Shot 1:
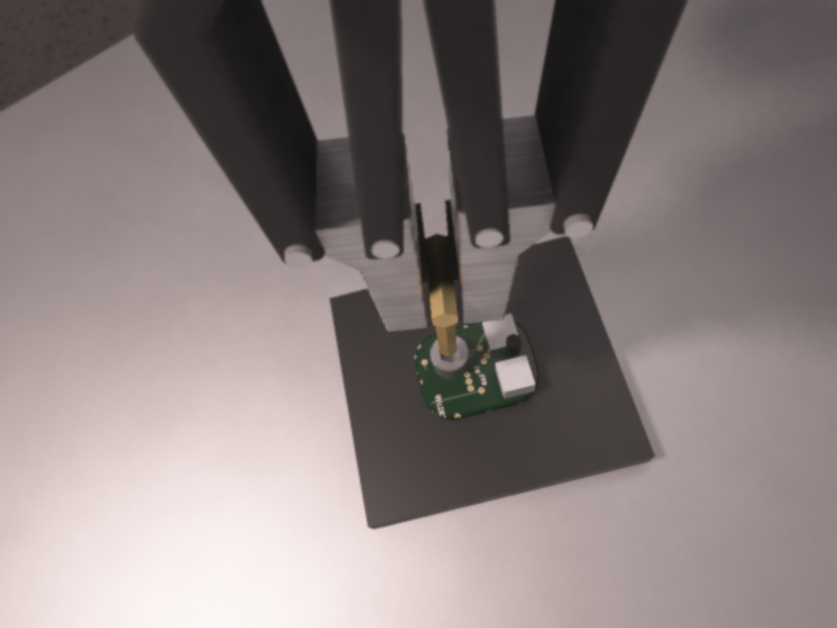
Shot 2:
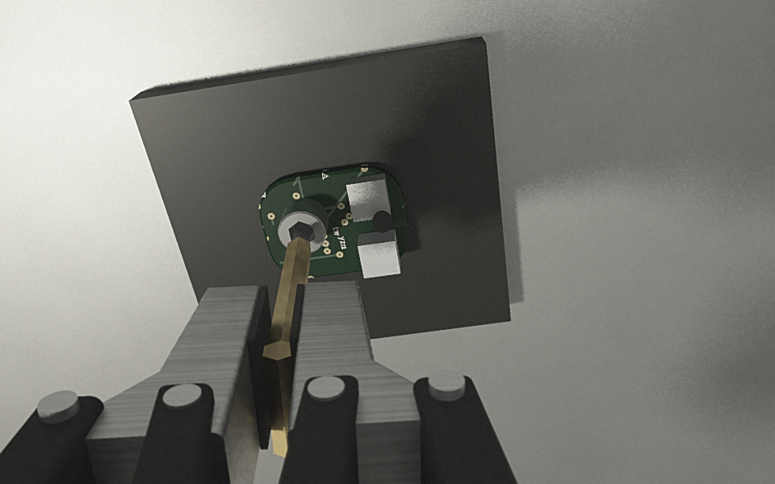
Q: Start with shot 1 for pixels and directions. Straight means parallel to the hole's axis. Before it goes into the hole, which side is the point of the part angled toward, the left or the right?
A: It's angled toward the left.
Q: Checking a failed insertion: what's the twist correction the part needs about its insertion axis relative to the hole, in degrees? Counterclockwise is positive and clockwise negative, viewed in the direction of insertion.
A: 8°
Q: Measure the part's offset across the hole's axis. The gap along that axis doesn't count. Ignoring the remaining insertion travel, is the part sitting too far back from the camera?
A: No.
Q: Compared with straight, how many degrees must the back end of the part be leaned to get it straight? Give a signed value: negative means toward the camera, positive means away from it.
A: -3°
